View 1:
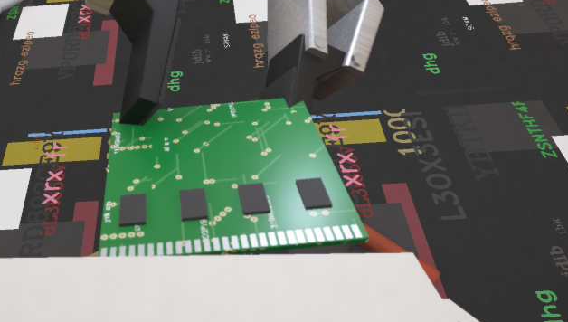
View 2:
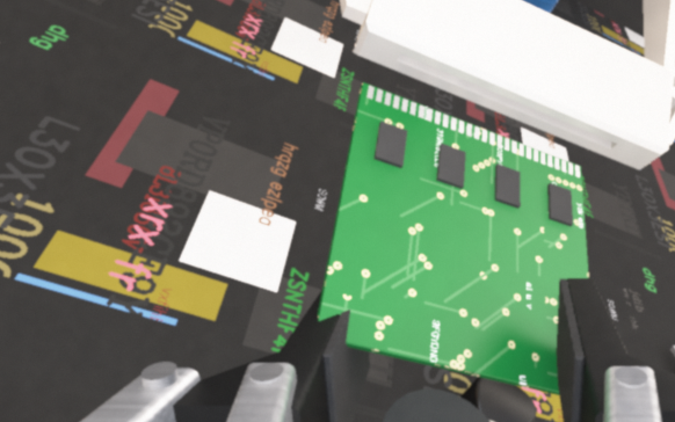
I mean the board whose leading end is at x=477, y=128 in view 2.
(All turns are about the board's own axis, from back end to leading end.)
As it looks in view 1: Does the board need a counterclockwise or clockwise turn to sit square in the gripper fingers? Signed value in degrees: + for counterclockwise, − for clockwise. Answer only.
-29

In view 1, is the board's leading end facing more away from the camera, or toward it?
toward

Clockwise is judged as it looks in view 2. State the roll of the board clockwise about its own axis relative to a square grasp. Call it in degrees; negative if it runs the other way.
29

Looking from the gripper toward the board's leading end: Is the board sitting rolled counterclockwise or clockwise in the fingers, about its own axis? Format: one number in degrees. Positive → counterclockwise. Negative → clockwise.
-29
